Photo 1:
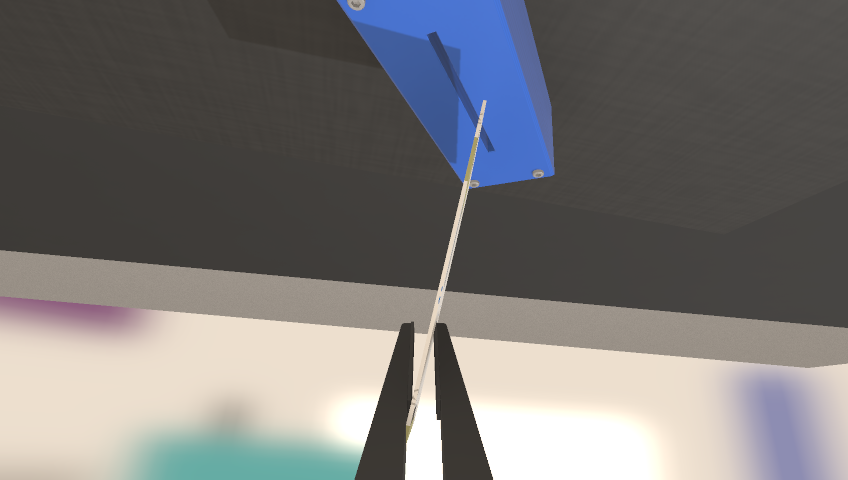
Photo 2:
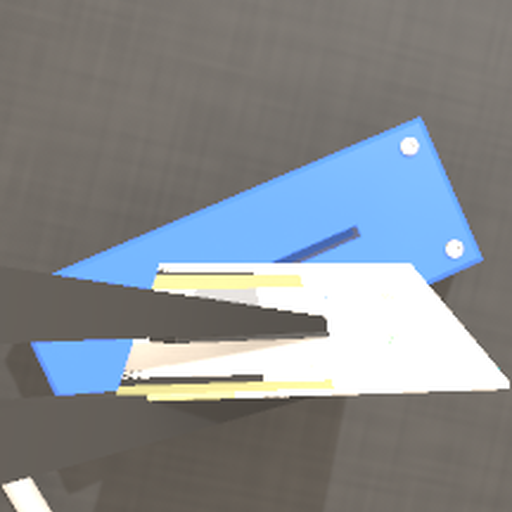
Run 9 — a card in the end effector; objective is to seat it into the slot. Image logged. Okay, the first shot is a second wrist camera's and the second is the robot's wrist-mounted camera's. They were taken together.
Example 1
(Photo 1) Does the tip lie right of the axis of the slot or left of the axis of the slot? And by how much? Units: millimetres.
3.3 mm right
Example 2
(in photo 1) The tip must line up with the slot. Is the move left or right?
Left
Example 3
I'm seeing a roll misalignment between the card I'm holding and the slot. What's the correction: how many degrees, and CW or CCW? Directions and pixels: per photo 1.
24° CCW
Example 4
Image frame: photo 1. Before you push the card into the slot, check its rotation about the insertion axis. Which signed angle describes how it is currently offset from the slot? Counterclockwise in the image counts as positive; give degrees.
-24°
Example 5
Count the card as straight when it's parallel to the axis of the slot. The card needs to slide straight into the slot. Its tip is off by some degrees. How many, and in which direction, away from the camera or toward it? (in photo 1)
4 degrees, toward the camera.
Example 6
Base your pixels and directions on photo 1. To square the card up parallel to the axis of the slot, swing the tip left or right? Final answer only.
Left
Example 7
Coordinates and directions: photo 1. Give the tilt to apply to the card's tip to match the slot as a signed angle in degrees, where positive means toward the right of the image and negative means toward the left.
-10°
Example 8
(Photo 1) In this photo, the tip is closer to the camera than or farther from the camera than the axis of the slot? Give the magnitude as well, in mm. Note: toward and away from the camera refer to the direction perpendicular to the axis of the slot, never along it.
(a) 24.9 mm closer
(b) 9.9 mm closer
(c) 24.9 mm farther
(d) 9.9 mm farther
d
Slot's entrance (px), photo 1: [466, 103]
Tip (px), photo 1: [474, 151]
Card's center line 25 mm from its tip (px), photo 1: [458, 221]
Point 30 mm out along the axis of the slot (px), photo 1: [462, 186]
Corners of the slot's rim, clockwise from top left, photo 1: [426, 35], [435, 32], [494, 151], [487, 152]
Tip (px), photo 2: [288, 264]
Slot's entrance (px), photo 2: [246, 280]
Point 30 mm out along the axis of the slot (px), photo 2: [237, 288]
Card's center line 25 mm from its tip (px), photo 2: [295, 291]
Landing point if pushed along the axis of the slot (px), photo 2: [289, 262]
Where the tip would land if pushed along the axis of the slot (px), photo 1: [475, 123]
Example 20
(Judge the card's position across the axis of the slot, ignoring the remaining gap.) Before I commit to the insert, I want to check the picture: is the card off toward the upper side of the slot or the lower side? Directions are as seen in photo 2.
It's off toward the upper side in the picture.
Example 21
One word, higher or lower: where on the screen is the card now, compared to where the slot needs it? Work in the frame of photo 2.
higher
